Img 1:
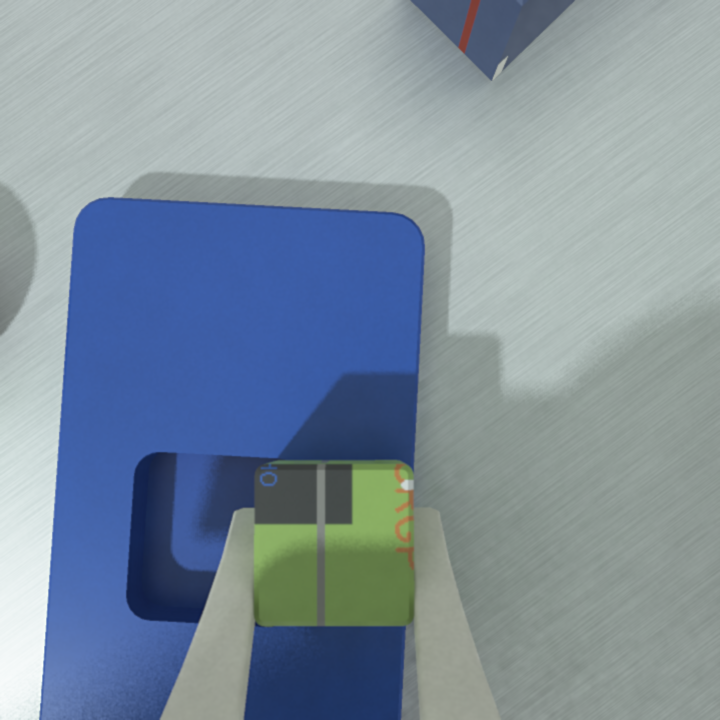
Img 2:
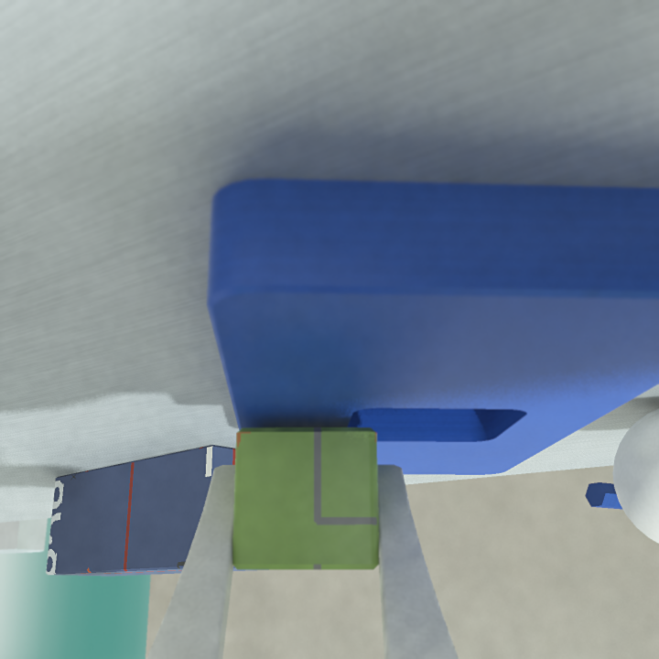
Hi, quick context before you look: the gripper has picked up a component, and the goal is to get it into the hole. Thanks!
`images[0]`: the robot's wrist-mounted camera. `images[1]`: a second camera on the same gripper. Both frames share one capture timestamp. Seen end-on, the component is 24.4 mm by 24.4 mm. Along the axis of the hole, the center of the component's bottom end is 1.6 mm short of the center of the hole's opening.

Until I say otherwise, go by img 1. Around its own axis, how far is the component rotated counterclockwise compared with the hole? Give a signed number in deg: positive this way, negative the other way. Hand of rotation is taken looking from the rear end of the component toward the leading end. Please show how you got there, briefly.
Across its leading end, its midline runs from [274, 529] to [401, 528]
Matched to the hole, that would run from [274, 525] to [401, 532]
So it's rolled about 3° counterclockwise
=> 3

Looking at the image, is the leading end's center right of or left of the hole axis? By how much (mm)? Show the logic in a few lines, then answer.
Leading end at [337, 529], hole at [213, 539]
Gap along the axis ≈ 1.6 mm
Pushed straight in, it lands at [338, 527]
Its miss has a component of 124.5 px right
Scale that way ≈ 5.56 px/mm
Offset = 124.5 / 5.56 = 22.4 mm
=> right, 22.4 mm

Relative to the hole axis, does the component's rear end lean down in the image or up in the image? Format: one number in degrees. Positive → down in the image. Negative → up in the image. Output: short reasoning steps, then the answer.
Leading end at [337, 529]
20 mm back along its center line: [334, 542]
If it were straight, that would be at [334, 547]
The difference has a component of 4.9 px up in the image
At about 6.48 px/mm, that's 4.9 / 6.48 = 0.8 mm
Its rear end leans asin(0.8 / 20) = 2° that way, so its leading end points down in the image
=> -2

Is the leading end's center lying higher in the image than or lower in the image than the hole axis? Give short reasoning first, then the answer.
Leading end at [337, 529], hole at [213, 539]
Gap along the axis ≈ 1.6 mm
Pushed straight in, it lands at [338, 527]
Its miss has a component of 11.3 px up in the image
Scale that way ≈ 5.61 px/mm
Offset = 11.3 / 5.61 = 2.0 mm
=> higher

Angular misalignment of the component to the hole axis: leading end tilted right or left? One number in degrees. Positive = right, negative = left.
0
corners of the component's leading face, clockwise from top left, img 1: [274, 465], [401, 464], [401, 593], [273, 594]
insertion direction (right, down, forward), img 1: [0.00, 0.05, 1.00]
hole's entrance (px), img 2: [429, 426]
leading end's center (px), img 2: [308, 437]
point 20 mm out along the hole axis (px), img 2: [434, 538]
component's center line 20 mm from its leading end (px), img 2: [307, 548]
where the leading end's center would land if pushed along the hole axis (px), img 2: [308, 429]
